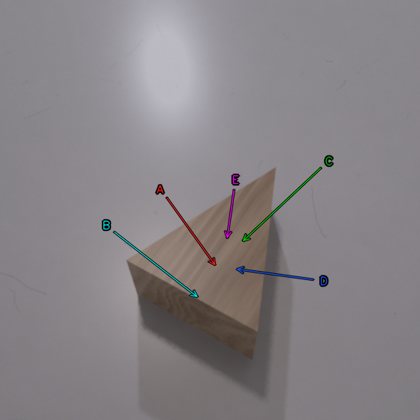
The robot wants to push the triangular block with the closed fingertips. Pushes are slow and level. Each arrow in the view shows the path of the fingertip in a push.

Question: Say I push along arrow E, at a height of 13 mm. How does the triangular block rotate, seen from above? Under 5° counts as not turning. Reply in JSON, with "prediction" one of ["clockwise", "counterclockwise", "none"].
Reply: {"prediction": "clockwise"}
